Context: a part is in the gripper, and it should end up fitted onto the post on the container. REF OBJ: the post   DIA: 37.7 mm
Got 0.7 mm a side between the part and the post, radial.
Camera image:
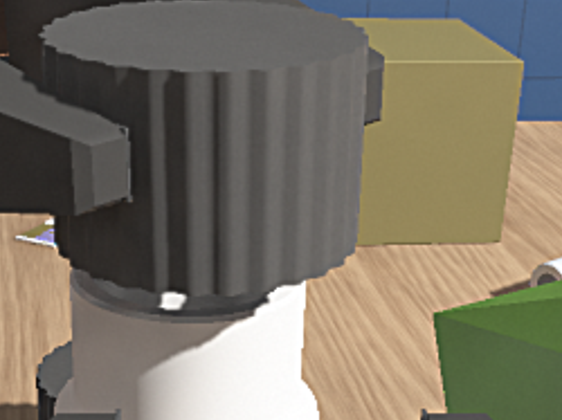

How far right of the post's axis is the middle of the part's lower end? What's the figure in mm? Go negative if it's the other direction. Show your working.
Lower end at x=206, y=235, post at x=188, y=271
Gap along the axis ≈ 9.9 mm
Pushed straight on, it lands at x=205, y=296
Its miss has a component of 18.0 px right
Scale that way ≈ 6.42 px/mm
Offset = 18.0 / 6.42 = 2.8 mm
Answer: 2.8
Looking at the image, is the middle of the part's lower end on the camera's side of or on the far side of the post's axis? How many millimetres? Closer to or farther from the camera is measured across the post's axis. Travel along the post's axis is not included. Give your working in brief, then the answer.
Lower end at x=206, y=235, post at x=188, y=271
Gap along the axis ≈ 9.9 mm
Pushed straight on, it lands at x=205, y=296
Its miss has a component of 25.0 px towards the camera
Scale that way ≈ 2.43 px/mm
Offset = 25.0 / 2.43 = 10.3 mm
Answer: camera's side, 10.3 mm
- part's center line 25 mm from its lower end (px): x=205, y=66
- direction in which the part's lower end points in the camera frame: [-0.02, 0.87, 0.49]
